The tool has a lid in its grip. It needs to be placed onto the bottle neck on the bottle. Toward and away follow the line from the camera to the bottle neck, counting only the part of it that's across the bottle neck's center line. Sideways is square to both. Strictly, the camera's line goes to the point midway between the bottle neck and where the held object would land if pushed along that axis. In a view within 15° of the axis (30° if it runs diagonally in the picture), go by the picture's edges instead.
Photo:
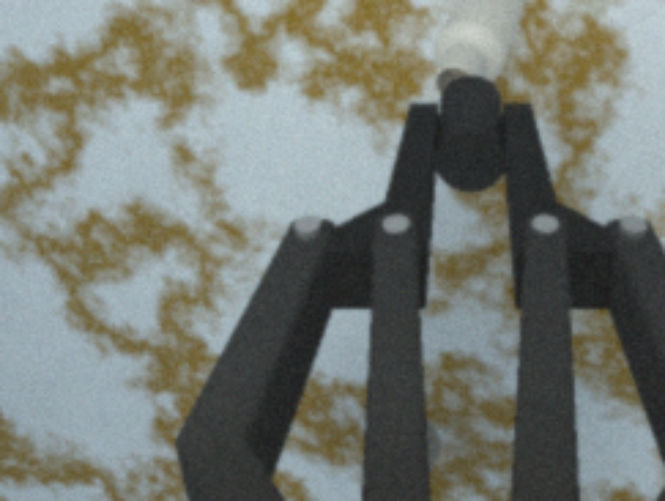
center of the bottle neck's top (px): [454, 84]
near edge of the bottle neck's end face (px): [462, 66]
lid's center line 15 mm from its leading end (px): [470, 135]
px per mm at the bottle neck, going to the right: 4.0
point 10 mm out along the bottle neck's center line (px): [445, 103]
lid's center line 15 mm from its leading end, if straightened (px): [458, 134]

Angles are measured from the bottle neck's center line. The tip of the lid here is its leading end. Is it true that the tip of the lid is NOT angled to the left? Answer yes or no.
no

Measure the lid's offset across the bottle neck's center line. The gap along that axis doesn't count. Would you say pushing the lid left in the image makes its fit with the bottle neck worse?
No

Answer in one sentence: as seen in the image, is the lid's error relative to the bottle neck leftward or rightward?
Its error is rightward.

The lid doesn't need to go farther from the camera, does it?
No, it doesn't.
